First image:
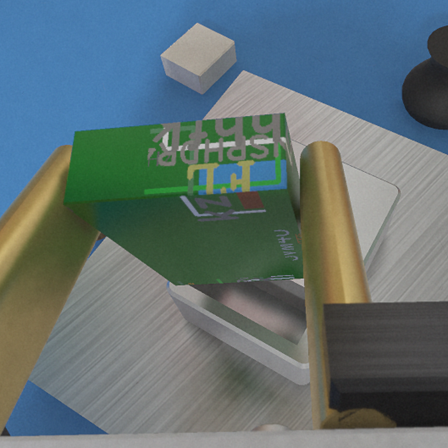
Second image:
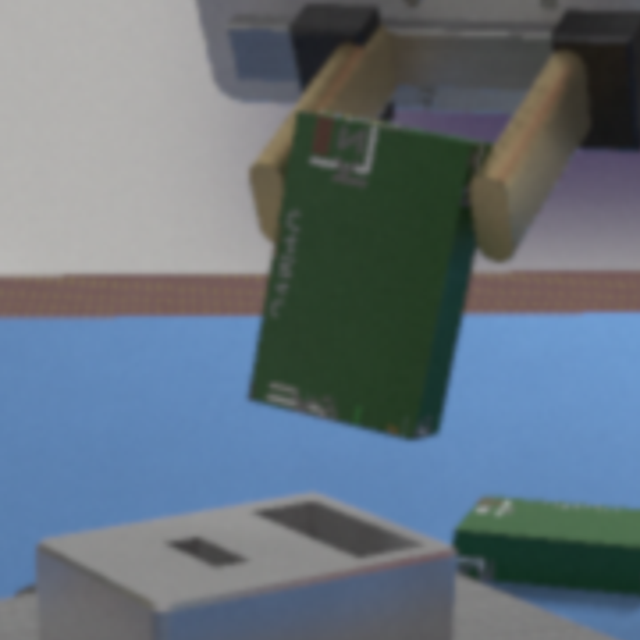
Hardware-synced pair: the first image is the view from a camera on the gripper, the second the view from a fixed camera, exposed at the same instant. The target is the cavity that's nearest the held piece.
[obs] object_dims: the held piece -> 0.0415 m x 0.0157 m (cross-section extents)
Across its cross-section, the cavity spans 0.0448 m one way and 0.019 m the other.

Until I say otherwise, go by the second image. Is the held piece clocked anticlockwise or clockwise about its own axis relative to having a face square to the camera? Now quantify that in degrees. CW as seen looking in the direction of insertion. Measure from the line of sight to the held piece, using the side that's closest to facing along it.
clockwise, 23 deg
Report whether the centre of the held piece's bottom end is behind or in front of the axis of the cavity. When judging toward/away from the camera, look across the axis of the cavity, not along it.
in front
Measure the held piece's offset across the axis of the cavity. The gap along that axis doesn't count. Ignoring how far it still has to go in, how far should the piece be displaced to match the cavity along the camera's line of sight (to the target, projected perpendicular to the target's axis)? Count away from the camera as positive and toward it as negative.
+1.5 mm
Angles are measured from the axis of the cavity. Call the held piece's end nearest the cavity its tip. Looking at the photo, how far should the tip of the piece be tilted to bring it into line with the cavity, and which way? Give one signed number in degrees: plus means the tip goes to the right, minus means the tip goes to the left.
9°
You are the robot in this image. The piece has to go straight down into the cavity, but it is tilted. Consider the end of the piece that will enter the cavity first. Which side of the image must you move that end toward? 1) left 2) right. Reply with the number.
2
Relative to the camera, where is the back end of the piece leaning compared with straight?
Away from the camera
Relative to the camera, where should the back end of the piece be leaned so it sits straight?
Toward the camera
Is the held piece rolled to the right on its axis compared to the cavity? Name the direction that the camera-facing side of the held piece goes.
yes
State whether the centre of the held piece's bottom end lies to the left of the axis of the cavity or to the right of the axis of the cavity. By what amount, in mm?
right, 0.9 mm
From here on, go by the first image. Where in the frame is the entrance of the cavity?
(253, 290)
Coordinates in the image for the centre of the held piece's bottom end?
(243, 256)
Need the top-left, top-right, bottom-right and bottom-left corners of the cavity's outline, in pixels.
(214, 240), (323, 297), (297, 345), (185, 283)
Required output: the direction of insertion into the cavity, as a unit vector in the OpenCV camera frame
[0.00, 0.50, 0.87]
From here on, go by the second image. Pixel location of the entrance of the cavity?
(335, 528)
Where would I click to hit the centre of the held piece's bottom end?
(342, 417)
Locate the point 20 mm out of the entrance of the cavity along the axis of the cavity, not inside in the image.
(337, 443)
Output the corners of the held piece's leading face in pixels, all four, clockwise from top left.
(246, 400), (276, 395), (439, 435), (412, 442)
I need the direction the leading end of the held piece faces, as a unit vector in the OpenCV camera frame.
[-0.15, 0.93, 0.34]
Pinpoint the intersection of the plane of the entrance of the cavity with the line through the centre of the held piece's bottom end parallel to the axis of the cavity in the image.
(339, 530)
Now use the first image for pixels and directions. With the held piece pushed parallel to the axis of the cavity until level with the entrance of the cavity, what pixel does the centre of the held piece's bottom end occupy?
(249, 287)
